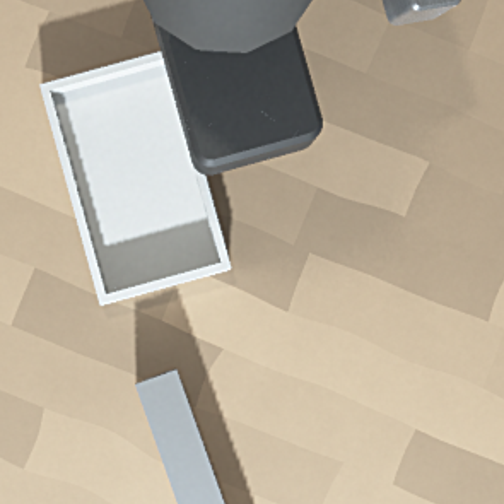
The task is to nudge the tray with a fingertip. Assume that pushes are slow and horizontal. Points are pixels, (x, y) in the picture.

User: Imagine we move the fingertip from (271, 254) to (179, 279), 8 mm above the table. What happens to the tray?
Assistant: It slides, and turns clockwise by about 20° (seen from above).

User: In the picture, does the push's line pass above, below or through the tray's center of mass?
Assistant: Below it

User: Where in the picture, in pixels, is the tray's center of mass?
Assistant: (135, 178)
